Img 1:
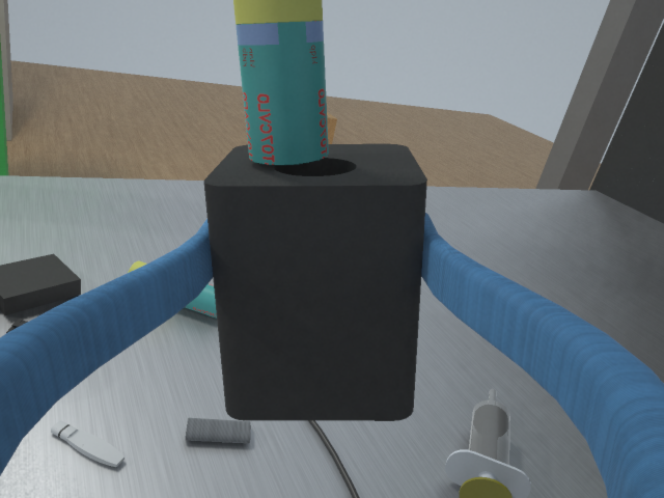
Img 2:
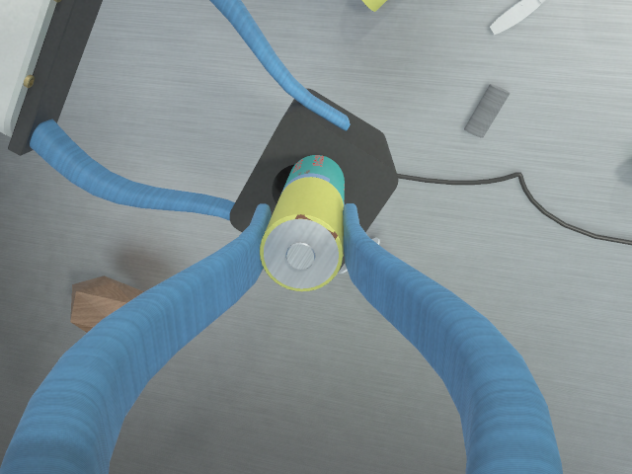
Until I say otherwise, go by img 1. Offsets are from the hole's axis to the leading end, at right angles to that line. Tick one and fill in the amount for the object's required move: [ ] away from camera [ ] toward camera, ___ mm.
Toward camera, 4.0 mm
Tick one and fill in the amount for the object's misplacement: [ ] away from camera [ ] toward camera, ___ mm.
Away from camera, 4.0 mm
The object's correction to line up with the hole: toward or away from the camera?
Toward
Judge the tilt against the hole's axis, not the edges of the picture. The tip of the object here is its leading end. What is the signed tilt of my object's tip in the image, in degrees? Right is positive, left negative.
2°
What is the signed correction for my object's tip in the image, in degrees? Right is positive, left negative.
-2°
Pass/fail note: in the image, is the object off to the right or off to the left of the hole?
Off to the left
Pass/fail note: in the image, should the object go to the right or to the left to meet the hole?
To the right
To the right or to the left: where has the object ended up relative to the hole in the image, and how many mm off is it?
To the left, 6.8 mm
